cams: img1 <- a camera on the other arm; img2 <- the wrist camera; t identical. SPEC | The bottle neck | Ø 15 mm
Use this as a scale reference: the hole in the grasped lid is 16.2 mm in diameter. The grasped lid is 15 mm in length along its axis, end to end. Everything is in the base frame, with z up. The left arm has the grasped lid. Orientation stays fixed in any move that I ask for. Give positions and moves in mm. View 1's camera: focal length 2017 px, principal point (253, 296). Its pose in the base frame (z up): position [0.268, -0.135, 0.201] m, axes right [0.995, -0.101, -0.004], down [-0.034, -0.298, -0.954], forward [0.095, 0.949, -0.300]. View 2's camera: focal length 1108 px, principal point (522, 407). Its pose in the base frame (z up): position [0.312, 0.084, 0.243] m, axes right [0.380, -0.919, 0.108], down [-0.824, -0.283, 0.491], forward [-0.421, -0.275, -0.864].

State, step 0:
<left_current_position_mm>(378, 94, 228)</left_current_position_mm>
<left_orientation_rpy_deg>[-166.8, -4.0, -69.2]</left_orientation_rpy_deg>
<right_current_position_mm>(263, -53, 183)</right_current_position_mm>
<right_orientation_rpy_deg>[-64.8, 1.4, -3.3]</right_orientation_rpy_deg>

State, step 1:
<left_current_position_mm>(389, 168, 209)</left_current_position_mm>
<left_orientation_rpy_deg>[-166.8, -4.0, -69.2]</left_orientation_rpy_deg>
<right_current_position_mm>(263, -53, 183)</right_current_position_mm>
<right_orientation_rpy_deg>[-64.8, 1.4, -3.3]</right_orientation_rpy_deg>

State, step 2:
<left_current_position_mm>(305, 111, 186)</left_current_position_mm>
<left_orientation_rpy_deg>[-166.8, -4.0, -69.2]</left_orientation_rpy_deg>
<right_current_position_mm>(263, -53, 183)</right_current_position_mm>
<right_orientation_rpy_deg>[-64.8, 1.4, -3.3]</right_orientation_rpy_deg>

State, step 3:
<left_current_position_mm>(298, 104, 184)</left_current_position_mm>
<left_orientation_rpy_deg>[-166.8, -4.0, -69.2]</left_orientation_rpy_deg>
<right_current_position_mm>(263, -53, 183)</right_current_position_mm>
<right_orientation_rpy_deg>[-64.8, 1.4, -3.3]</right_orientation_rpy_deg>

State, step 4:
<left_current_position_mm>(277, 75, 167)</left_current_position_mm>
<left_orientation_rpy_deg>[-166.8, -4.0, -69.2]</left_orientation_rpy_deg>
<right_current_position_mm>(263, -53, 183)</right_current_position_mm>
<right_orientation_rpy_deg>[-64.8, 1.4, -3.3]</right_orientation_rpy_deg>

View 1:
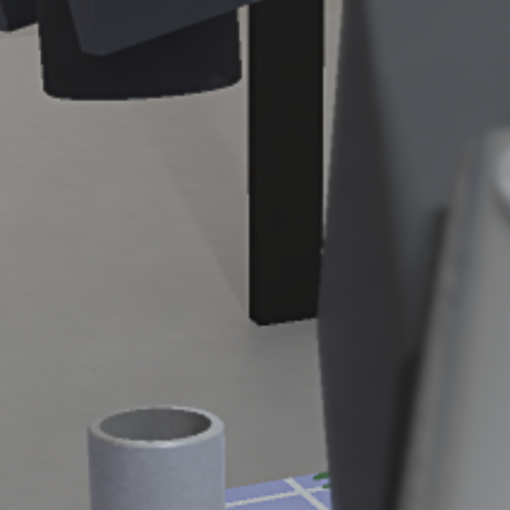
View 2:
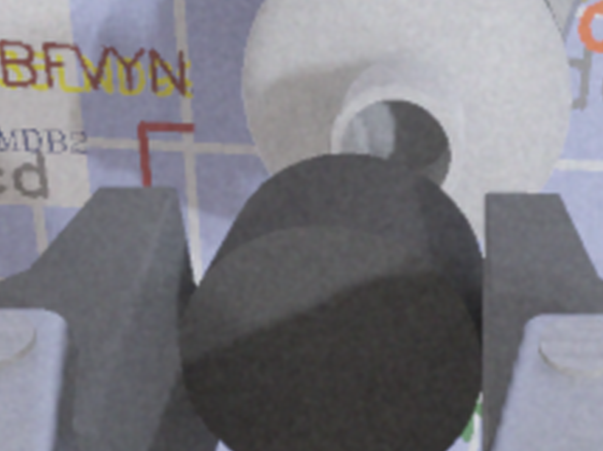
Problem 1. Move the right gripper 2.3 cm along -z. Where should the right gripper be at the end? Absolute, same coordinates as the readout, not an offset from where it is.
(263, -53, 160)

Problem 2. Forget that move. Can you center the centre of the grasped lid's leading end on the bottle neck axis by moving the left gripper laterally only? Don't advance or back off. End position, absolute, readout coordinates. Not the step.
(277, 74, 167)
